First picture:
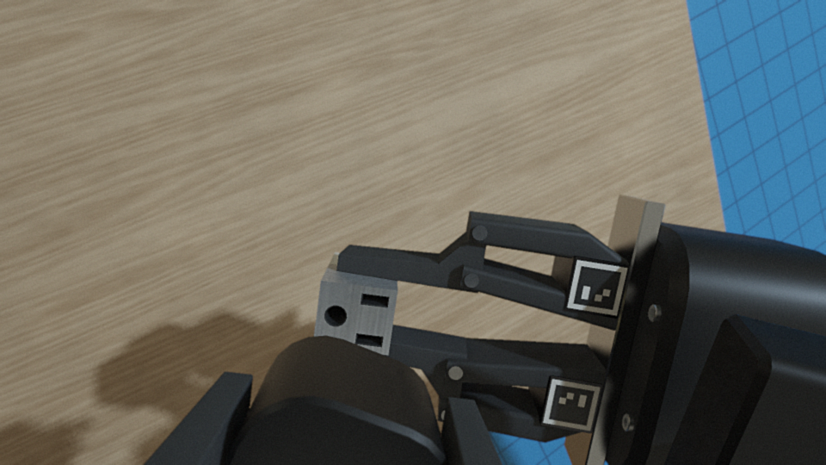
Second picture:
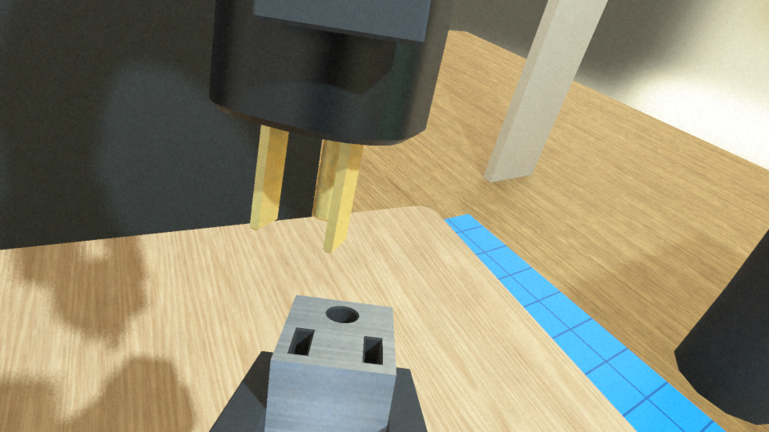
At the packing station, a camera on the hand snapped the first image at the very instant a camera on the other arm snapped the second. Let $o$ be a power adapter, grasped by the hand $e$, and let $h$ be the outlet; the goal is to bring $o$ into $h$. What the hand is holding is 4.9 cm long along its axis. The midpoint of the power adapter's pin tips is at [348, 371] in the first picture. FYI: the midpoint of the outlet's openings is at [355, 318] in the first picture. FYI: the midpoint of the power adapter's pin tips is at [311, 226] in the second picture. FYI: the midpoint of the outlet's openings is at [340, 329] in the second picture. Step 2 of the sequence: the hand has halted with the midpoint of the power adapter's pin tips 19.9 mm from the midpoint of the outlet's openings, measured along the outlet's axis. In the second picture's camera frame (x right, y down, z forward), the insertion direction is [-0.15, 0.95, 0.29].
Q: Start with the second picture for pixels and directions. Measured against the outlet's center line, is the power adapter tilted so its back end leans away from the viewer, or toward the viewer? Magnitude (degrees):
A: Toward, 3°

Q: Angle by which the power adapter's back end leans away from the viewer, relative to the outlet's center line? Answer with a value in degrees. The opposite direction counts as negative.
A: -3

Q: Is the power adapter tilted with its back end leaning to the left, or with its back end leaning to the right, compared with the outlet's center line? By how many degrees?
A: Right, 3°

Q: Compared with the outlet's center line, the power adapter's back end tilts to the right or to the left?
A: Right

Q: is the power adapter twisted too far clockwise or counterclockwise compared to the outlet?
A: clockwise

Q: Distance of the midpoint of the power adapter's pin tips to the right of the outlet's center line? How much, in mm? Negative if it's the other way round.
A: -7.3
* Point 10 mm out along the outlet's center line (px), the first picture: [352, 331]
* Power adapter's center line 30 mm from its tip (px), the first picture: [343, 432]
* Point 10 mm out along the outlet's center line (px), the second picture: [346, 282]
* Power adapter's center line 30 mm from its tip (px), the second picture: [340, 46]
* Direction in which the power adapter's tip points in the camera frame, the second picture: [-0.20, 0.92, 0.32]
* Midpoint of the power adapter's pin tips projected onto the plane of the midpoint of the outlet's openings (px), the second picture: [300, 326]
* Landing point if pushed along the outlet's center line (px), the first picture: [354, 341]
